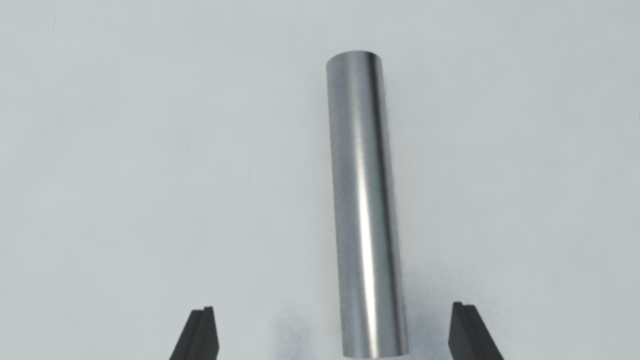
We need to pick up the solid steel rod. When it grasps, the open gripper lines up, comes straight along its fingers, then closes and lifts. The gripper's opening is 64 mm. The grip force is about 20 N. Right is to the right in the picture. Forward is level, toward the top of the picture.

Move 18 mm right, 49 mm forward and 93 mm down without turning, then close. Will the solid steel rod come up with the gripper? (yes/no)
yes

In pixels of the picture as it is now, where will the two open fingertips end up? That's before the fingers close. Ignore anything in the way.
[302, 213] and [430, 210]

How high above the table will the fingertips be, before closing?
12 mm

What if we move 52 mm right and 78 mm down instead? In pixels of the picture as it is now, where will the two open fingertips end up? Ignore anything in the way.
[376, 317] and [522, 314]

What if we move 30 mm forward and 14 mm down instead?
[232, 227] and [431, 223]

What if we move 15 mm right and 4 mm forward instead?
[273, 313] and [505, 308]

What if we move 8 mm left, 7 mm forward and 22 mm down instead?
[210, 300] and [406, 296]

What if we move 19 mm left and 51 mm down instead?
[198, 319] and [364, 316]

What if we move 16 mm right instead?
[274, 326] and [508, 322]

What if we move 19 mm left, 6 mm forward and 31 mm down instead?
[185, 304] and [370, 301]
